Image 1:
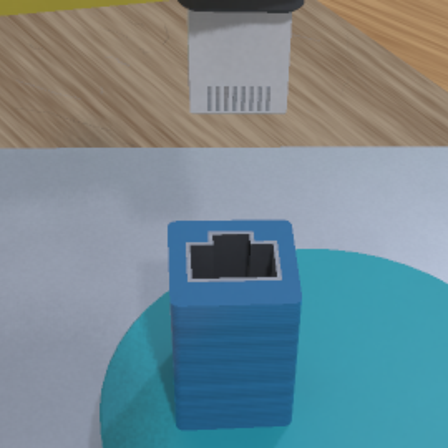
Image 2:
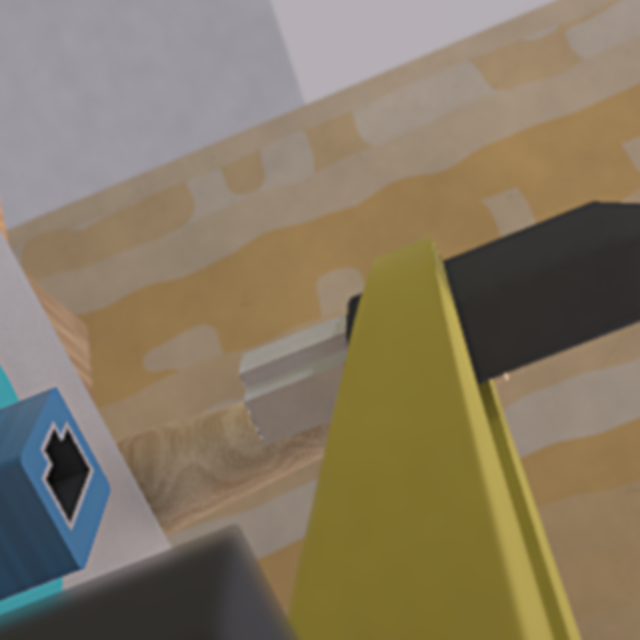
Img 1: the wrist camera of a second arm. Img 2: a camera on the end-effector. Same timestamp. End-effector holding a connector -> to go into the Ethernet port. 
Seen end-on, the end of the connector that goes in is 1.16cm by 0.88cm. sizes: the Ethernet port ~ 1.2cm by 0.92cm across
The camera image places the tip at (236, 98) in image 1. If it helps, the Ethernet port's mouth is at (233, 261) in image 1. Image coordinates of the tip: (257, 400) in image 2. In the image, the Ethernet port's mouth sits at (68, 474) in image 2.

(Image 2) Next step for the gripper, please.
It's lined up and straight, so push it straight in.
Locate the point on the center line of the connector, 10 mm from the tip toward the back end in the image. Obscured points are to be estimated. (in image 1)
(238, 25)
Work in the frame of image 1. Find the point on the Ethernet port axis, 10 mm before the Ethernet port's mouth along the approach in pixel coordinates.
(234, 206)
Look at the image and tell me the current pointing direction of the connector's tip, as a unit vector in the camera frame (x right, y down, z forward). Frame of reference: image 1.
[-0.09, 0.64, 0.76]
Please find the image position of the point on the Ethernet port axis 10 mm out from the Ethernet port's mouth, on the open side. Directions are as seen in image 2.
(137, 447)
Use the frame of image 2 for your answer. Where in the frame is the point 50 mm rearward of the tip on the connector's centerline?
(621, 257)
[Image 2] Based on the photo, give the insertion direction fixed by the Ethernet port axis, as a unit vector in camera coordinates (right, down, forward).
[-0.92, 0.38, 0.10]
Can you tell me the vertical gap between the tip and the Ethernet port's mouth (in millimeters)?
27.2 mm
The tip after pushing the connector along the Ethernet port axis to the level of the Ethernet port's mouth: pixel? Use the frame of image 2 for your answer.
(69, 474)
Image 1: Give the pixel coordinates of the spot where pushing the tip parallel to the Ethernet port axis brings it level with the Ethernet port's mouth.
(234, 261)
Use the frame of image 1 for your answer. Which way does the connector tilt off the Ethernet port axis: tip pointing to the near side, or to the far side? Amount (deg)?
0°
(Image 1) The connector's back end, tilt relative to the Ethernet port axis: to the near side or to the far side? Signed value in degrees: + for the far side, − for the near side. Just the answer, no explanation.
0
